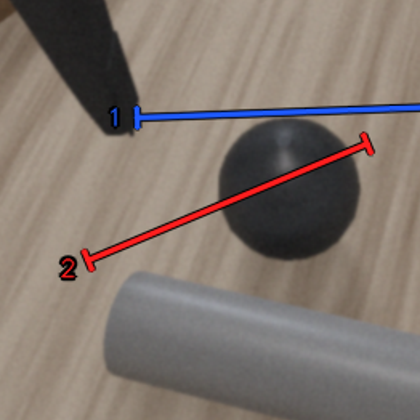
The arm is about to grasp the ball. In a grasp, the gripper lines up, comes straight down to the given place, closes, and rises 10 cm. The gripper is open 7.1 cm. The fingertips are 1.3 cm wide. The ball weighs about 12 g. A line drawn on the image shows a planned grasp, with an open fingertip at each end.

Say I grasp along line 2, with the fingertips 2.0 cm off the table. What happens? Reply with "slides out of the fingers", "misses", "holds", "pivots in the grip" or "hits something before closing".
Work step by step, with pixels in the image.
Open fingertips: (88, 260) and (367, 143)
Way in: clear.
The fingers overlap it by 1.4 cm from their tips.
Width at the pads: 3.2 cm
Once gripped, the pads press on it about 10° from head-on.
Weight: about 12 g
Center of mass: (289, 189), 0.1 cm horizontally from the middle of where it's gripped
The pads can hold that.
Answer: holds
